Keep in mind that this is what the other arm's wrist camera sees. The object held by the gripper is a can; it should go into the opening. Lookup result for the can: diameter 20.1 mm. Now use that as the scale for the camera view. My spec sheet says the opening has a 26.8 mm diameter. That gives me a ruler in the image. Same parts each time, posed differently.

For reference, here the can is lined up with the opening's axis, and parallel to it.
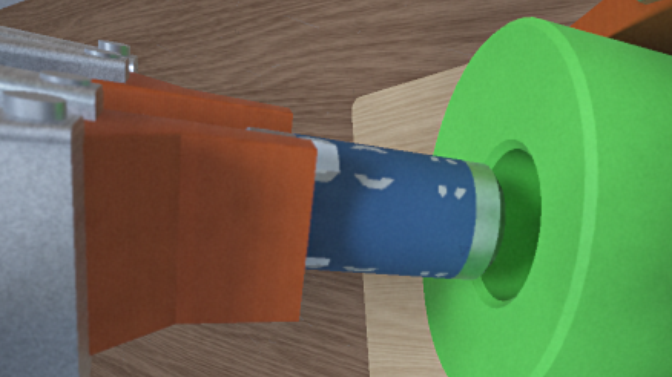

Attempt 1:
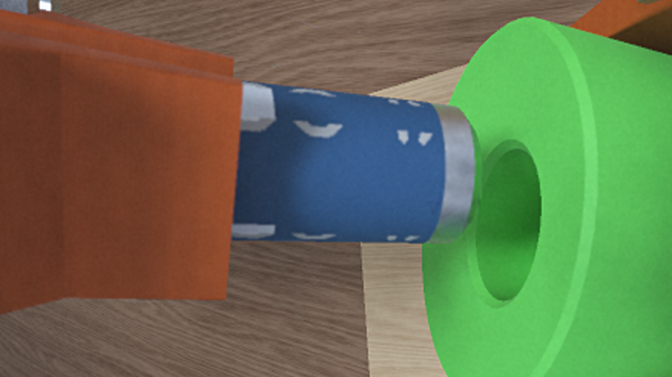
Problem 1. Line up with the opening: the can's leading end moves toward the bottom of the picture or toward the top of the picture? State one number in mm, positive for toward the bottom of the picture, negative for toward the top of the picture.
+6.9
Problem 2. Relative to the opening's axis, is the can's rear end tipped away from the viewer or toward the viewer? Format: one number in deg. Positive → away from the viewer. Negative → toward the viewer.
0
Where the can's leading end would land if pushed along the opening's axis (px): (533, 187)

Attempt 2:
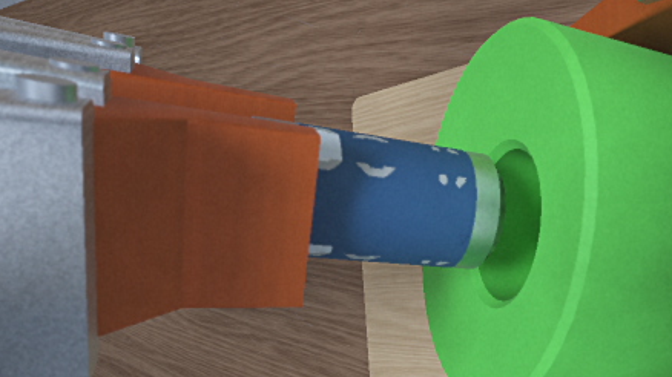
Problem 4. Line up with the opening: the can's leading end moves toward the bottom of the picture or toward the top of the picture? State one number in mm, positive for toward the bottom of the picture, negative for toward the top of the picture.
+1.8
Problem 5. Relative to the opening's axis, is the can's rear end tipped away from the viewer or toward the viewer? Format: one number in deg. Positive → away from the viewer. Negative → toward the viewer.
0
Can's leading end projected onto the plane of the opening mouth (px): (496, 214)
